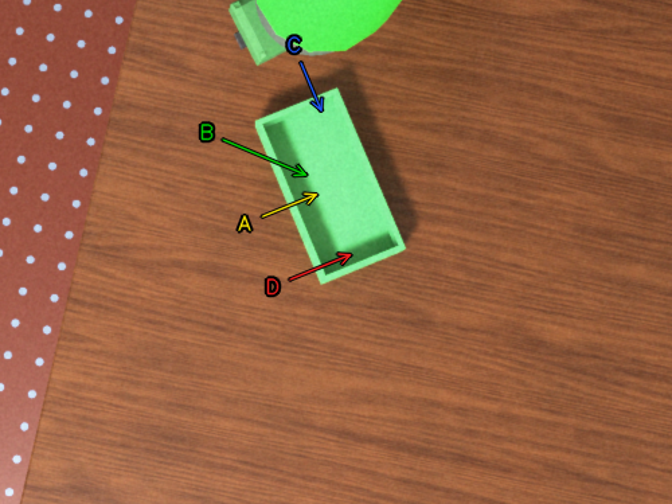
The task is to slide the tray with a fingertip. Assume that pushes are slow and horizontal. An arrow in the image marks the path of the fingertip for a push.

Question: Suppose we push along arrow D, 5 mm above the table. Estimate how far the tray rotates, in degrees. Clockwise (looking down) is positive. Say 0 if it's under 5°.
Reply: -20
